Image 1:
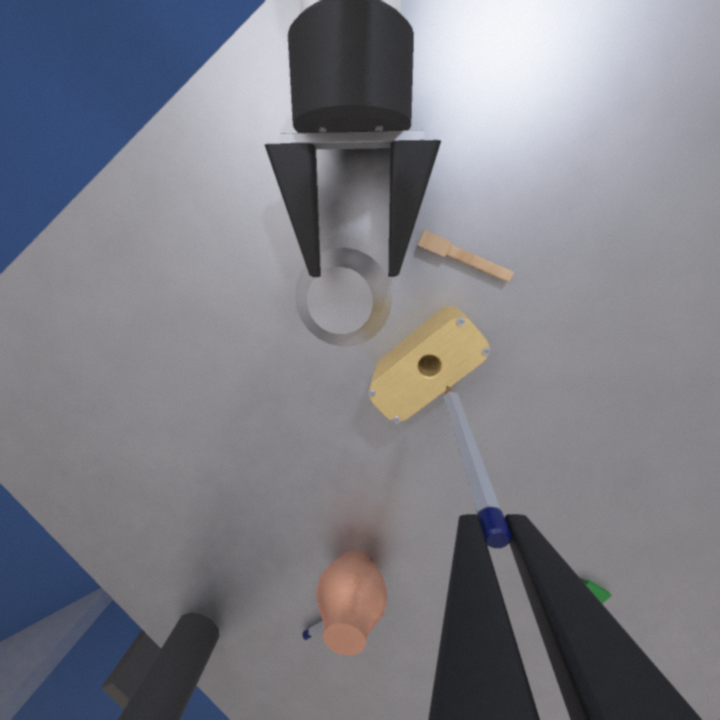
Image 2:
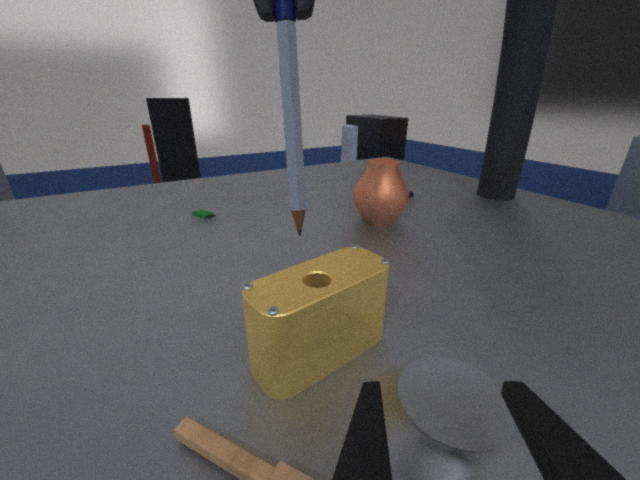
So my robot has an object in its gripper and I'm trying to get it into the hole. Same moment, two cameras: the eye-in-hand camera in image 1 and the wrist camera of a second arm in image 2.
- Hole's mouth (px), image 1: (429, 366)
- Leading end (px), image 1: (447, 386)
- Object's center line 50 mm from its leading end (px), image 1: (462, 431)
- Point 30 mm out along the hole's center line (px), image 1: (432, 380)
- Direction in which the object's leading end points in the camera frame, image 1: [0.07, -0.40, 0.91]
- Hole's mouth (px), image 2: (317, 278)
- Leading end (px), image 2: (299, 235)
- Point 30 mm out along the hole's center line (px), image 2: (317, 231)
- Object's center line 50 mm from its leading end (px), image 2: (293, 143)
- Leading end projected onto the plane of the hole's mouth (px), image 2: (300, 273)
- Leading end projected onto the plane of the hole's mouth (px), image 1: (443, 374)
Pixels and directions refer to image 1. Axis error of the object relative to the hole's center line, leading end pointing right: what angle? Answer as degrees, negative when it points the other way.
-1
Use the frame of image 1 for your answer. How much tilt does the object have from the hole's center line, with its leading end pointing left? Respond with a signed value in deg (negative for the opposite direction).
1
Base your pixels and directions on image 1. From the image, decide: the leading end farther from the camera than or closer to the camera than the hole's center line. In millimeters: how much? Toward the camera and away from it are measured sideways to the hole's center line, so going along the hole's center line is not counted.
Farther, 8.0 mm
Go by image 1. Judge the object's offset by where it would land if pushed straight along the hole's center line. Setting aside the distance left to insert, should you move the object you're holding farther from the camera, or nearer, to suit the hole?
Nearer
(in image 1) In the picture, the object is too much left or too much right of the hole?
Too much right
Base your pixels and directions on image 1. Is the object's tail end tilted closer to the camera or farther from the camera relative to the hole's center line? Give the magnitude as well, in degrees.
Farther, 8°
